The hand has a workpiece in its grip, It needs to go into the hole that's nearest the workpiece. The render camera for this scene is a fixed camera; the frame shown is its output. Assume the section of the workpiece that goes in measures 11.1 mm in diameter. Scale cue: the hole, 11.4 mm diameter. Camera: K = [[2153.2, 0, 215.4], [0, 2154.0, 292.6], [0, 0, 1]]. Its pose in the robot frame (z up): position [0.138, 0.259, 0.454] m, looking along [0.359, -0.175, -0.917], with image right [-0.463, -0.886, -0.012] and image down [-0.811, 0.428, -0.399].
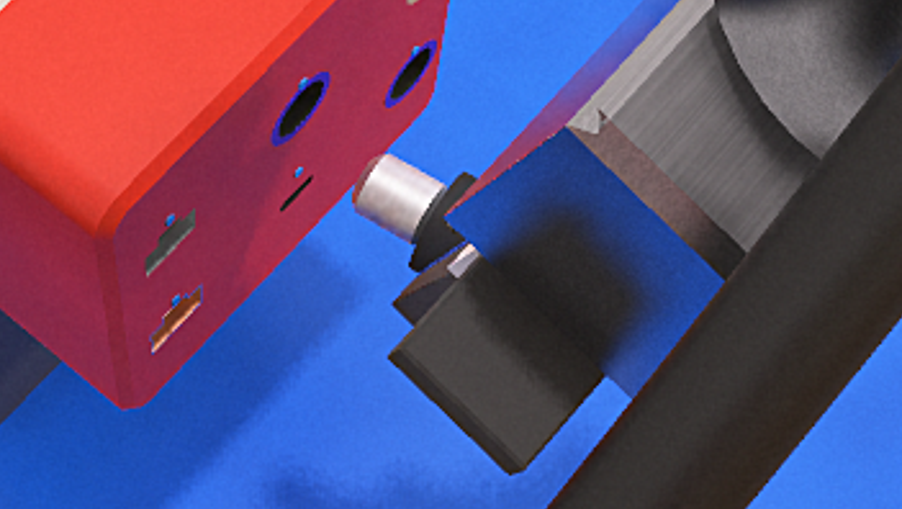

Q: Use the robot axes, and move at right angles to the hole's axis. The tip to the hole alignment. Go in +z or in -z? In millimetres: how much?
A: +z, 4.6 mm
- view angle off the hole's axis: 73°
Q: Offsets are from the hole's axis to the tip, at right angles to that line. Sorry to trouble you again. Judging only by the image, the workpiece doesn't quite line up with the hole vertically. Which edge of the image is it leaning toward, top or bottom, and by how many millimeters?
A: Bottom, 2.8 mm
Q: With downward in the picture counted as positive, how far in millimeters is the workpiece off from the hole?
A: +2.8 mm
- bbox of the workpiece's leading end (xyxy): [351, 157, 376, 198]
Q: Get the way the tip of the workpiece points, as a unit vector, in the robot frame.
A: [0.87, 0.49, 0.00]
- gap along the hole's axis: 14.6 mm
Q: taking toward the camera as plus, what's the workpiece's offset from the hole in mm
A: -3.9 mm
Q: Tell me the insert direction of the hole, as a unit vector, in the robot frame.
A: [0.93, 0.36, 0.00]
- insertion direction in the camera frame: [-0.75, -0.60, 0.27]
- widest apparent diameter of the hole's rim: 70 px
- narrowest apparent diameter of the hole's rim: 20 px
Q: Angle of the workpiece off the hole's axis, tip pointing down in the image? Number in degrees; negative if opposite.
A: +8
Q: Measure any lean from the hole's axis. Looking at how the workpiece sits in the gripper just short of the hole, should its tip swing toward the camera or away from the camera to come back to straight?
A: Its tip should swing 3° away from the camera.
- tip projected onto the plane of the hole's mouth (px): (295, 126)
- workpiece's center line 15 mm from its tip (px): (443, 223)
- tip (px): (363, 178)
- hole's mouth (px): (300, 108)
